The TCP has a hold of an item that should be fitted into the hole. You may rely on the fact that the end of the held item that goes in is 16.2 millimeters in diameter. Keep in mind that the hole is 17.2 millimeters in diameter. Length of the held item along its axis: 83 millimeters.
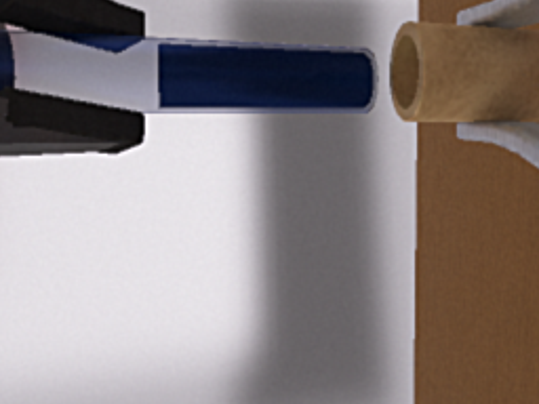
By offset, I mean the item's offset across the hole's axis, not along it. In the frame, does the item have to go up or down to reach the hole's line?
It has to go up in the frame.

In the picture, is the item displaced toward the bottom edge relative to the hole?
Yes

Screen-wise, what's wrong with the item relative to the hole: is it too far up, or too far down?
It's too far down on the screen.

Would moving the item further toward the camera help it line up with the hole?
Yes
